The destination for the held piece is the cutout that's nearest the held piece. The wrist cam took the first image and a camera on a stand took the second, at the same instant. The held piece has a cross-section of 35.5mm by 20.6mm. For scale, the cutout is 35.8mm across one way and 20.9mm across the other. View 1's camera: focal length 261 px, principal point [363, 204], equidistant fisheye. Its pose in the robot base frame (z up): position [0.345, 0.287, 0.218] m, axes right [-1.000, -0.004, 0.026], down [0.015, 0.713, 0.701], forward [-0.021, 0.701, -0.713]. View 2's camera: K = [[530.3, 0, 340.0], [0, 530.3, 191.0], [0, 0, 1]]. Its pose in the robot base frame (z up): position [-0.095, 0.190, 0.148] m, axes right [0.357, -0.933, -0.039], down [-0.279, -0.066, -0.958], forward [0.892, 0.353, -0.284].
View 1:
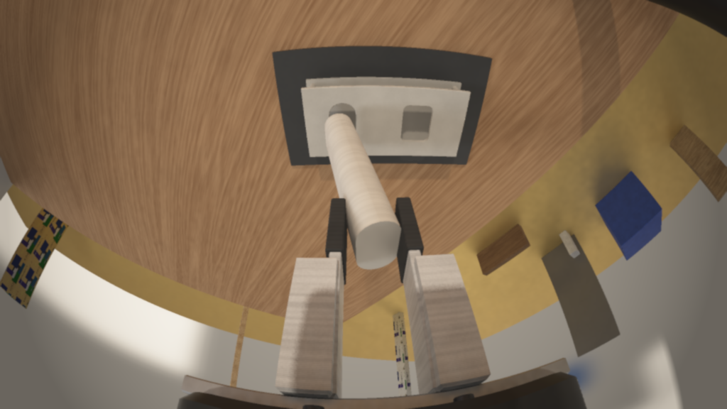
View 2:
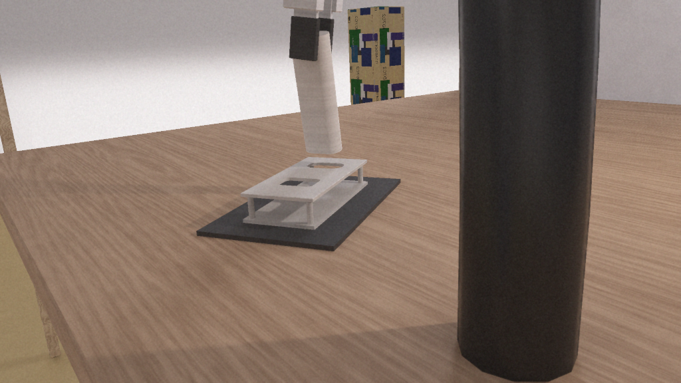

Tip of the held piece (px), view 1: [338, 134]
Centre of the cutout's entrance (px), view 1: [343, 123]
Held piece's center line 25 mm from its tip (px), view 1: [344, 151]
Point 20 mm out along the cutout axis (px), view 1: [341, 136]
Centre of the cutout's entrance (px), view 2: [325, 165]
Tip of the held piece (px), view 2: [323, 149]
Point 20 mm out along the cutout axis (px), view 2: [324, 144]
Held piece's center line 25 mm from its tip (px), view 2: [320, 124]
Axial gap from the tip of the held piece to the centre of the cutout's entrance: 15 mm
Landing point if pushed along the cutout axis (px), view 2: [324, 164]
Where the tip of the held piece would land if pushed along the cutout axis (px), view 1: [339, 125]
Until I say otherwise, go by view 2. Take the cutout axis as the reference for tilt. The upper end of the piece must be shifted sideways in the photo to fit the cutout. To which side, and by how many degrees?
Right, 4°
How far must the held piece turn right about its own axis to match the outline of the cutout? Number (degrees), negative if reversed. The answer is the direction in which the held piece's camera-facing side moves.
0
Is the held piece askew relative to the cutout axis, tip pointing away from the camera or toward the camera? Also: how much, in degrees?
11° away
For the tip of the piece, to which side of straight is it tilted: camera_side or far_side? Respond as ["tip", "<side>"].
["tip", "far_side"]
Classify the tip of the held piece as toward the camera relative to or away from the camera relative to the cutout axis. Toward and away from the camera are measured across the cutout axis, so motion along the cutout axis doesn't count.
Away
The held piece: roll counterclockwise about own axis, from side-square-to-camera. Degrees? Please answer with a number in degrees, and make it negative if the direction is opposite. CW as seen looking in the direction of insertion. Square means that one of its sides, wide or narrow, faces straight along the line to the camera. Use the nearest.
-25
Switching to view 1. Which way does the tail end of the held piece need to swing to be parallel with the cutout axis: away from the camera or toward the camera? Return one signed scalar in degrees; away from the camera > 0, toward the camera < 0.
+2
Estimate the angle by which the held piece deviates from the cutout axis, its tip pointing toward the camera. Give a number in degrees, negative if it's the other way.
-2
